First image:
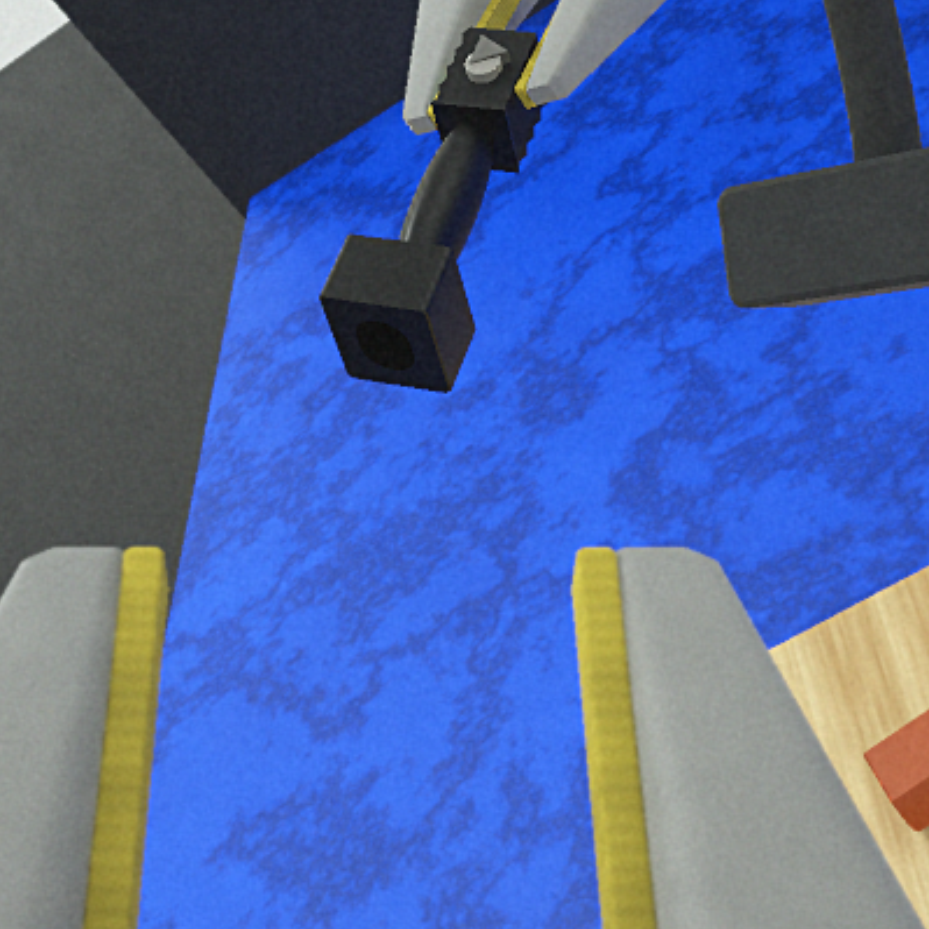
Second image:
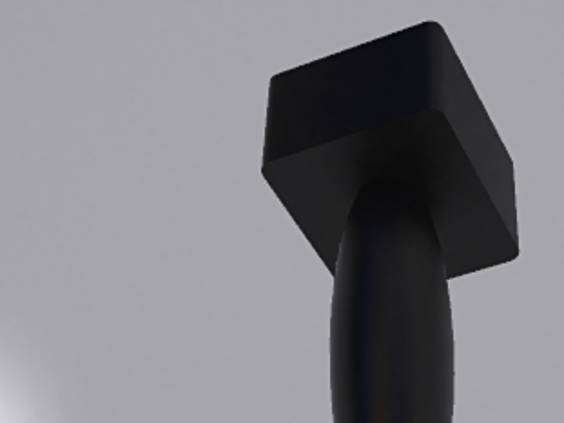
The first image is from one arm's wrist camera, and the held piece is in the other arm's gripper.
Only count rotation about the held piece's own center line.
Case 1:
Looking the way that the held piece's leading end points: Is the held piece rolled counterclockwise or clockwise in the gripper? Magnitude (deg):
24° counterclockwise
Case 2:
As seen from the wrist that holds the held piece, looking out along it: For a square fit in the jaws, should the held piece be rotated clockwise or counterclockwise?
clockwise
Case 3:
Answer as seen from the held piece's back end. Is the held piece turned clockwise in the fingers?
no
